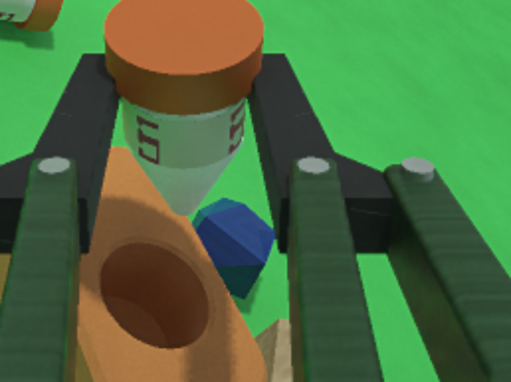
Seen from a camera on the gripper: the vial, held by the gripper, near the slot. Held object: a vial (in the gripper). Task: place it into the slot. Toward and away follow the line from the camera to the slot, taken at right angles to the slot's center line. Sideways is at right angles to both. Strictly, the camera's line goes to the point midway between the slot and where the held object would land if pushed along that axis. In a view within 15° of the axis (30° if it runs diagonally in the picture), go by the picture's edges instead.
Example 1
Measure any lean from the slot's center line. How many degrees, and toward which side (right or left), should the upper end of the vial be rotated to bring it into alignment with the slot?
21° to the right
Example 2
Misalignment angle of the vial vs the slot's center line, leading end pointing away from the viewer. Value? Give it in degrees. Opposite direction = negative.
+14
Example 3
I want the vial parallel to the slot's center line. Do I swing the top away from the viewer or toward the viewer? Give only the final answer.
away
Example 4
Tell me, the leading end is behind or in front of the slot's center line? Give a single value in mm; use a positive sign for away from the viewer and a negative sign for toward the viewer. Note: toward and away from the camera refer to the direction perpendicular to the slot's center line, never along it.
+13.2
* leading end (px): [183, 204]
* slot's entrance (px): [157, 289]
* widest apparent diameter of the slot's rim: 122 px
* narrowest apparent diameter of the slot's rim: 91 px
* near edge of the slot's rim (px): [131, 331]
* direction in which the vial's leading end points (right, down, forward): [0.00, 0.83, 0.55]
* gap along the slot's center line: 14.4 mm
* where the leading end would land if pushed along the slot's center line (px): [159, 242]
